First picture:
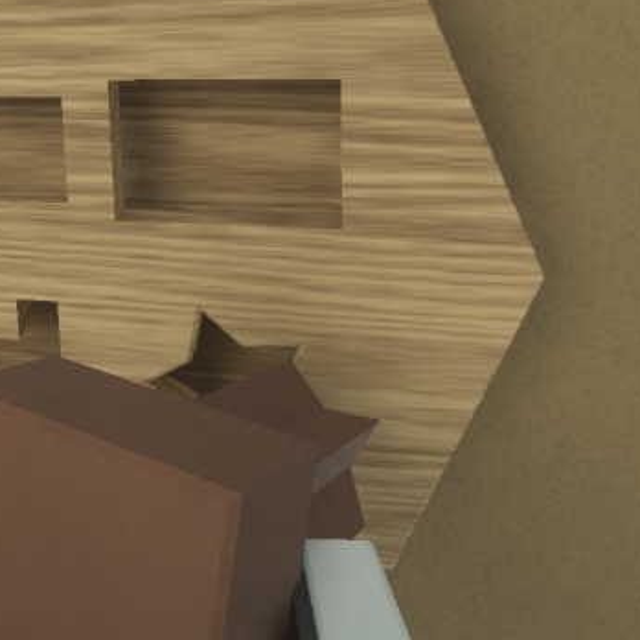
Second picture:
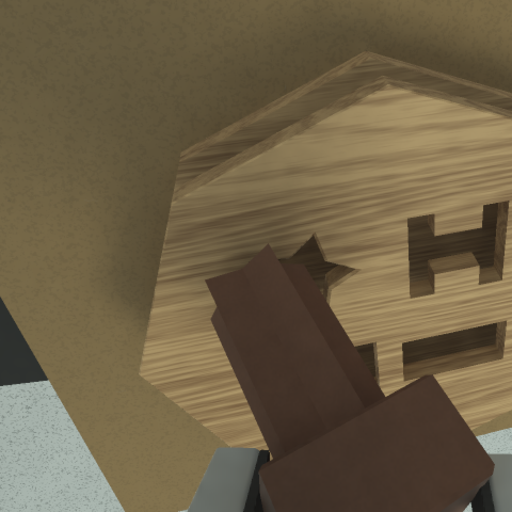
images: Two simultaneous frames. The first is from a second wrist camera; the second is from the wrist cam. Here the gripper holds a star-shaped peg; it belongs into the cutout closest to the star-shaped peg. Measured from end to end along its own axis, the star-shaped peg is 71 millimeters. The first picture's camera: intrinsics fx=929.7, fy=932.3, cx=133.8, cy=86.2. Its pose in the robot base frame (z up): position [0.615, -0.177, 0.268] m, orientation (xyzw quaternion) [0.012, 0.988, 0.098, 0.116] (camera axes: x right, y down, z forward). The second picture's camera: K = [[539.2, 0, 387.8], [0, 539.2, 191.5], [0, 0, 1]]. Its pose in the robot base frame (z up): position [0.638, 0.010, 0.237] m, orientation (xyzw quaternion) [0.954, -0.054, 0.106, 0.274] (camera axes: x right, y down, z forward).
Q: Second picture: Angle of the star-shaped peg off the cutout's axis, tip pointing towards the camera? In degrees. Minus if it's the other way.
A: 15
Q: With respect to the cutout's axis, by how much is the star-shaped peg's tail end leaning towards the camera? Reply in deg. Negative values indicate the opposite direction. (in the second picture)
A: -15
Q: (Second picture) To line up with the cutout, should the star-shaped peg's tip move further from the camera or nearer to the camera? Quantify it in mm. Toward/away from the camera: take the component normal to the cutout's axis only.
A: 5.7 mm further
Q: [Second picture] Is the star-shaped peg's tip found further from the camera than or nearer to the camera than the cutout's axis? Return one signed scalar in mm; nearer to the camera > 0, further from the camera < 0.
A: 5.7
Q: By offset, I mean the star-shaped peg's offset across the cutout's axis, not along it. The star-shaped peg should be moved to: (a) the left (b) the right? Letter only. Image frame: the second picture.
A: b
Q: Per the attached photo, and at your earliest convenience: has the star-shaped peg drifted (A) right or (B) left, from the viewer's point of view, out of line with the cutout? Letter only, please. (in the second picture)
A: B
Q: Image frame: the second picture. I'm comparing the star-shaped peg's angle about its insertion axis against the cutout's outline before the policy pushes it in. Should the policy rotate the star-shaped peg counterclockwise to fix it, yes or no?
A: Yes.
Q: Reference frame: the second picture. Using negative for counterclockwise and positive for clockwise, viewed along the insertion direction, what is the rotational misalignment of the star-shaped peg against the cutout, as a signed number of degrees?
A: +6°
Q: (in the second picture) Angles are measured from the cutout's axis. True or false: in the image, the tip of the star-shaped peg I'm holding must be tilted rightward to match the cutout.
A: True
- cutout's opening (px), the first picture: (229, 391)
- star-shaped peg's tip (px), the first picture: (303, 449)
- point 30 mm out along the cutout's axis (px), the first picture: (203, 495)
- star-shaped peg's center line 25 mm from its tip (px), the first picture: (240, 490)
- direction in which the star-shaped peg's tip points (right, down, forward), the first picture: [0.53, 0.09, 0.85]
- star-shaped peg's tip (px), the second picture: (252, 283)
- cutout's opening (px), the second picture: (303, 280)
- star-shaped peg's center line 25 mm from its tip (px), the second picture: (293, 360)
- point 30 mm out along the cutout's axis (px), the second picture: (316, 362)
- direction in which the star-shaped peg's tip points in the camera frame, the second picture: [-0.53, -0.64, 0.55]
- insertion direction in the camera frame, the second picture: [-0.23, -0.51, 0.83]
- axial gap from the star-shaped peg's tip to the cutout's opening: 5.2 mm
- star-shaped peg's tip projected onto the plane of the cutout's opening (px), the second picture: (252, 270)
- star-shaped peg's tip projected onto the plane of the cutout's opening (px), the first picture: (305, 432)
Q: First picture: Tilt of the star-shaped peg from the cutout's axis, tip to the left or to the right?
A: right
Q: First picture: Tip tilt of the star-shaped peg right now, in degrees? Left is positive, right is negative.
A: -21°
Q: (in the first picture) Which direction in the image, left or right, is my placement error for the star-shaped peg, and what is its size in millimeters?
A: Right, 14.1 mm
